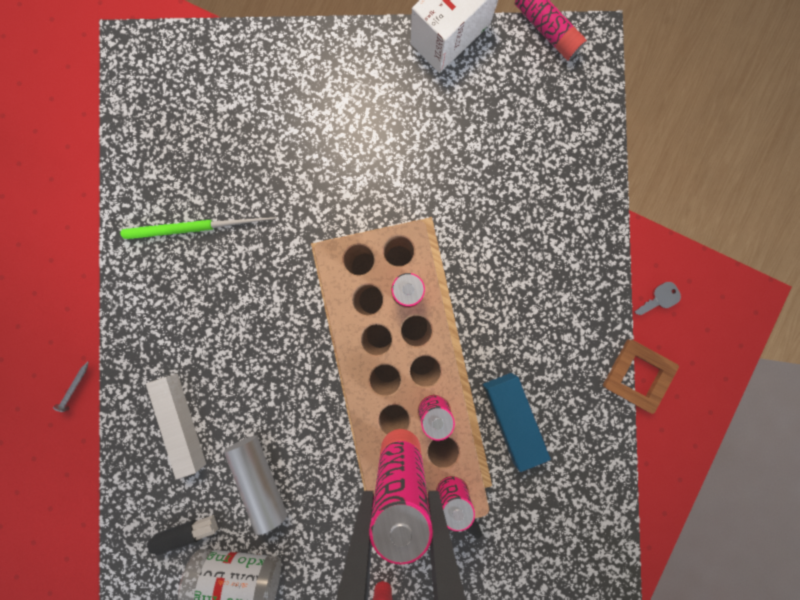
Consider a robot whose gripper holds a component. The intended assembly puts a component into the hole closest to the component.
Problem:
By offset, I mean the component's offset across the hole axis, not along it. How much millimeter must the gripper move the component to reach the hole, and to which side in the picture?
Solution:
4 mm to the left
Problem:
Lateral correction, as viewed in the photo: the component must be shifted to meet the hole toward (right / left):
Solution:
Left
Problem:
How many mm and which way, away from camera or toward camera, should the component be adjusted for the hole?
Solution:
4 mm away from the camera.
